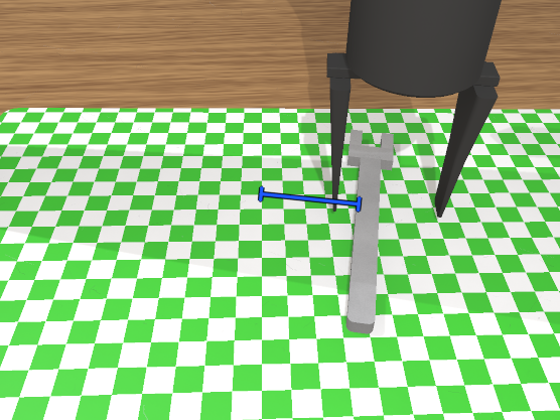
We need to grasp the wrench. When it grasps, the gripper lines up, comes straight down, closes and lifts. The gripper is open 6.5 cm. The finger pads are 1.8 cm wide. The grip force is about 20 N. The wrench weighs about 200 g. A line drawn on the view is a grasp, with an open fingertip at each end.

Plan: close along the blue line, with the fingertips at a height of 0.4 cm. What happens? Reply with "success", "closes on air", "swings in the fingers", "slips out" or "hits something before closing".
hits something before closing
